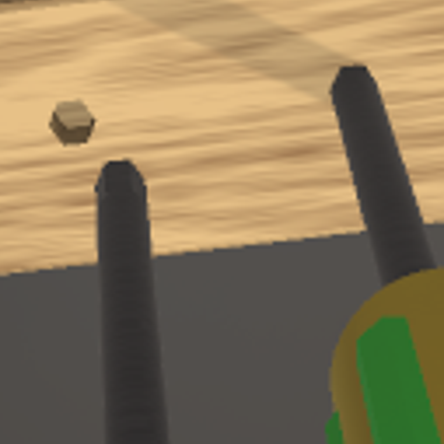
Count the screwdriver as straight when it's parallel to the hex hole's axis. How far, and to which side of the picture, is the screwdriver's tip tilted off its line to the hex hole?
3° to the left

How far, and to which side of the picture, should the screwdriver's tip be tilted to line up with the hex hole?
3° to the right

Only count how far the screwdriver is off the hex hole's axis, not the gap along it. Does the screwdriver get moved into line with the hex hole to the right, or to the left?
left

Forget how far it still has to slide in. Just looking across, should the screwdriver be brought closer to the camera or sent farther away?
farther away

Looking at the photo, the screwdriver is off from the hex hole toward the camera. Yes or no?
Yes

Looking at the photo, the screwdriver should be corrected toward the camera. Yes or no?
No
